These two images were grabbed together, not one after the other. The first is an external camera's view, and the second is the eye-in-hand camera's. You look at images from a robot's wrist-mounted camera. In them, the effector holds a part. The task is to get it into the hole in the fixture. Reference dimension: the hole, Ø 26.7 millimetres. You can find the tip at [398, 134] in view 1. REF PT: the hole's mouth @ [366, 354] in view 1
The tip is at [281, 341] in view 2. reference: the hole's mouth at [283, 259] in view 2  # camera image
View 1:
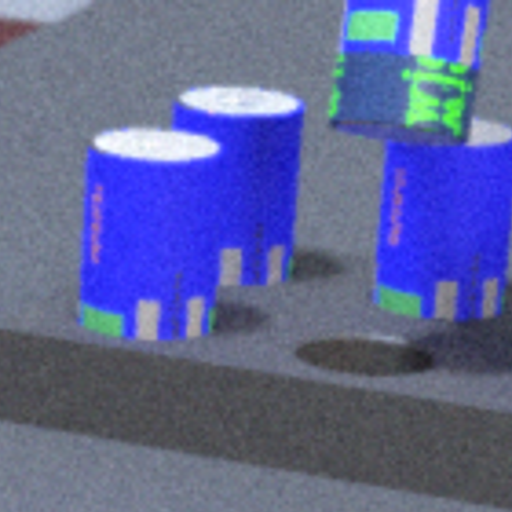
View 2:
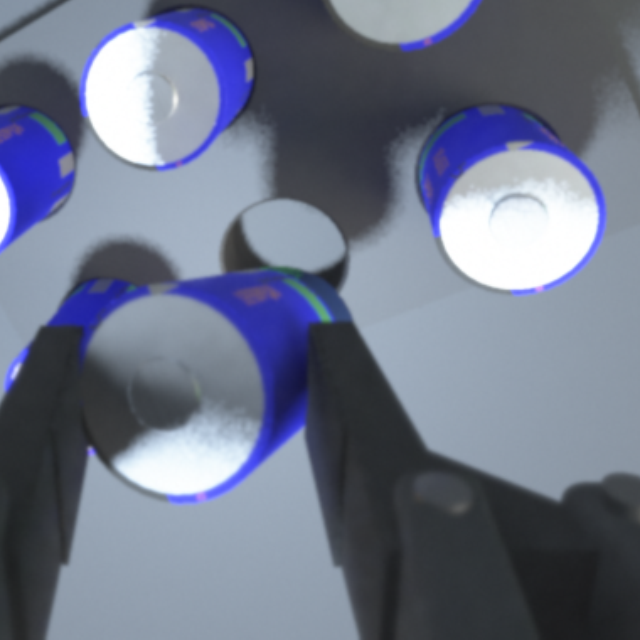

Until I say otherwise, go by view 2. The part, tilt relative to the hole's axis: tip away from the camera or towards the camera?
away

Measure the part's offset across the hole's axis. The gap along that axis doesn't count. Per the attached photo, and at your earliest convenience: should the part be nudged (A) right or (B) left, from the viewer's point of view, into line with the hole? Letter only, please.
B

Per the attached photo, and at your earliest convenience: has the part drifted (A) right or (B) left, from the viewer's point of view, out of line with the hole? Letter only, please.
A
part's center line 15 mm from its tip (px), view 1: [409, 52]
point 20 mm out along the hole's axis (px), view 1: [375, 250]
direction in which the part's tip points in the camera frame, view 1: [-0.13, 0.99, 0.10]
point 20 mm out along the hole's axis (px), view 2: [274, 292]
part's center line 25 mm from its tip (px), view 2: [235, 362]
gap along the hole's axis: 4.23 cm
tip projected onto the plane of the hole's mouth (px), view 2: [298, 261]
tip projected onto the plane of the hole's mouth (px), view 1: [378, 358]
